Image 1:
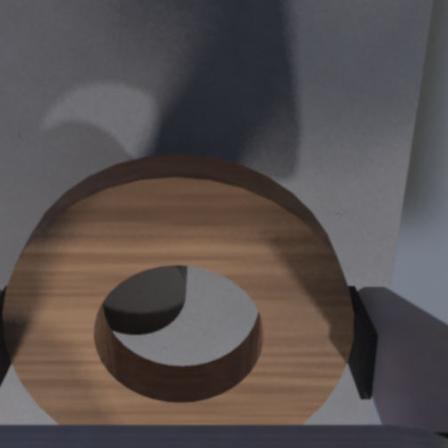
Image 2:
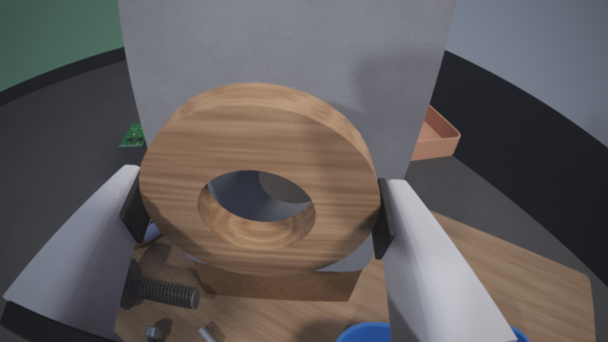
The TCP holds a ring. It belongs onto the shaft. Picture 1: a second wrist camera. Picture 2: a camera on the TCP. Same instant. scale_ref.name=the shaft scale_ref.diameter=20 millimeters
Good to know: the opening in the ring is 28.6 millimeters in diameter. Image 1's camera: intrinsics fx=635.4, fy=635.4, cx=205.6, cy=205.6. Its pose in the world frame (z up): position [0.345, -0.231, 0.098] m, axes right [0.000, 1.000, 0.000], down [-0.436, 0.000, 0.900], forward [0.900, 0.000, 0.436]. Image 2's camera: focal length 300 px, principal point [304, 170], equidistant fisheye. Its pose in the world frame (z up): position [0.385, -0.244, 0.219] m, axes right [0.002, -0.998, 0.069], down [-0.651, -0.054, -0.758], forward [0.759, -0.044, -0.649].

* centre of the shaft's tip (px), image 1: [133, 292]
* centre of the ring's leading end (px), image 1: [180, 304]
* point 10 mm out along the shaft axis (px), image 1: [127, 324]
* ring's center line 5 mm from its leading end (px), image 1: [179, 320]
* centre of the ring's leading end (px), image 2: [260, 187]
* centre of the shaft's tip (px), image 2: [295, 178]
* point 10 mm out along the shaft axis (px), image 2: [294, 205]
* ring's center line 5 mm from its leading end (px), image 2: [258, 200]
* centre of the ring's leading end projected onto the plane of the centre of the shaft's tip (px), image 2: [261, 176]
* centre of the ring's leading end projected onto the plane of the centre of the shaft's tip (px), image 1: [181, 291]

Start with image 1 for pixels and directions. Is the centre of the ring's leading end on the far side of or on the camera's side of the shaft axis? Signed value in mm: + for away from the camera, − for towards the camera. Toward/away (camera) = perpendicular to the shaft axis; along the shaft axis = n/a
-1

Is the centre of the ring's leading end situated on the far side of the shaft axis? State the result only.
no

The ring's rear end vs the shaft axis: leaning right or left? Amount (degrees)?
0°
